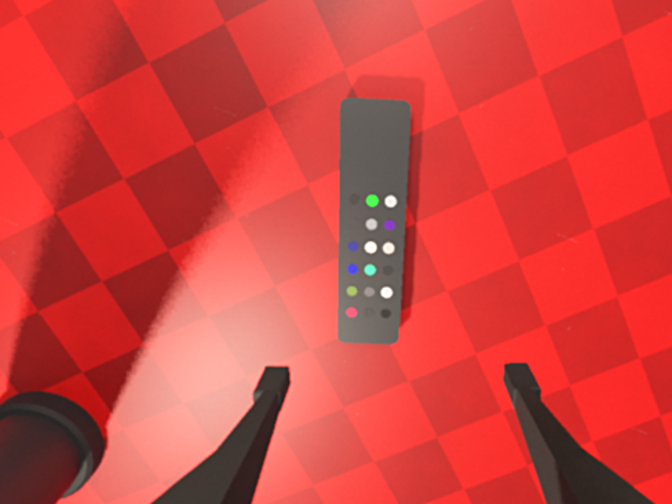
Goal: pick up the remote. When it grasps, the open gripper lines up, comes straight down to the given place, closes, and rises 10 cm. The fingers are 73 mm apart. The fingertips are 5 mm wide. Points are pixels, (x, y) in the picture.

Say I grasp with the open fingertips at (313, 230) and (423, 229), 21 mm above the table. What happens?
The fingers miss it, and close on air.
